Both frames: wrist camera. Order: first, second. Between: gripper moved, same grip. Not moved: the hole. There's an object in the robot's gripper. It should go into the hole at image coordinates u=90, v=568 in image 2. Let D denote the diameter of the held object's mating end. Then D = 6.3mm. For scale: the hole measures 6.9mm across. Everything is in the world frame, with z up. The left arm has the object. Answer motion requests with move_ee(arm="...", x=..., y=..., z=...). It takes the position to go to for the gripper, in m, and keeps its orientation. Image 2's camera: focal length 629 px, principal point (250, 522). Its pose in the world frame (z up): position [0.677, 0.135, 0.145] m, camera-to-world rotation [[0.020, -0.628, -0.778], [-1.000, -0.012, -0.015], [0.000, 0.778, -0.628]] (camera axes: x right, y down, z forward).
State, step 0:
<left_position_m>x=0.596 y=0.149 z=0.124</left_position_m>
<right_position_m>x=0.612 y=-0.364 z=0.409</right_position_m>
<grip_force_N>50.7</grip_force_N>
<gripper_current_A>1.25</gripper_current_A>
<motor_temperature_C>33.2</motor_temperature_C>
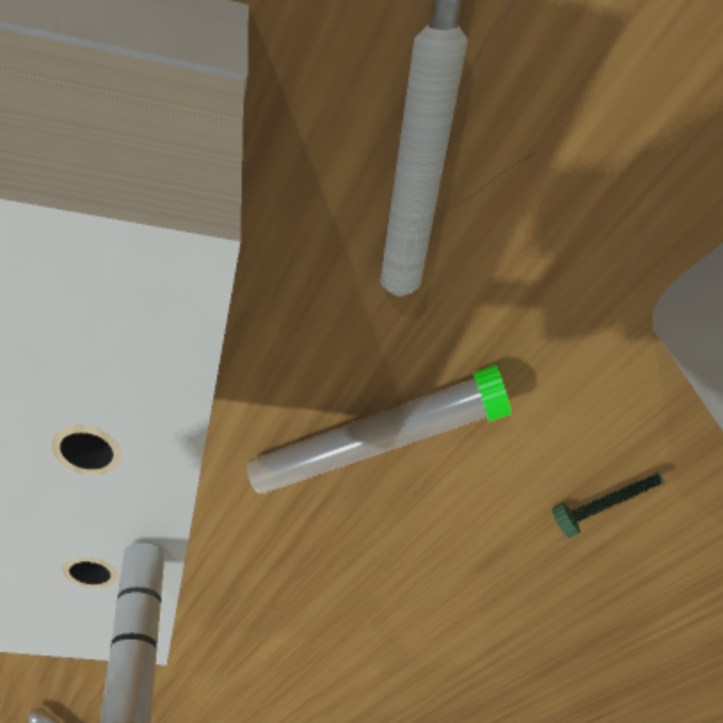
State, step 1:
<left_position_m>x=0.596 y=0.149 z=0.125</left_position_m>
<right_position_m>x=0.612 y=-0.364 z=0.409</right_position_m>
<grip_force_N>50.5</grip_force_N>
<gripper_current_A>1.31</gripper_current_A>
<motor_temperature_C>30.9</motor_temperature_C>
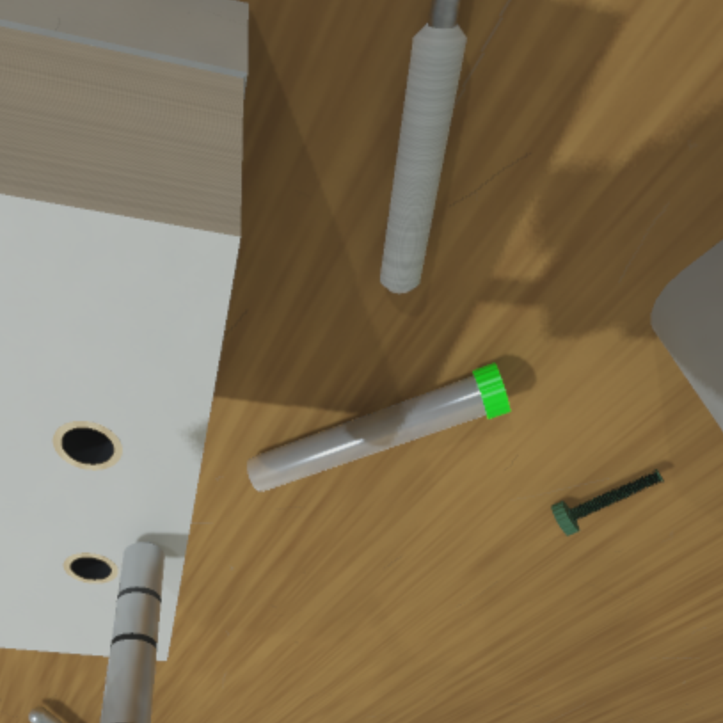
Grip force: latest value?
50.5 N
